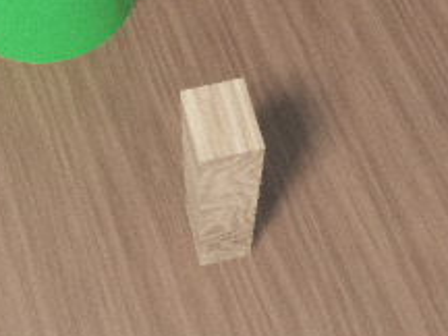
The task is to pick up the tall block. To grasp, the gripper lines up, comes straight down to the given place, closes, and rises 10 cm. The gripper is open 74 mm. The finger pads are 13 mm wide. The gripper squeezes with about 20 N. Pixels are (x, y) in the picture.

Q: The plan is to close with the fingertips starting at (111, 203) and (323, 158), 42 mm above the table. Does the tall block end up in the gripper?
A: Yes.
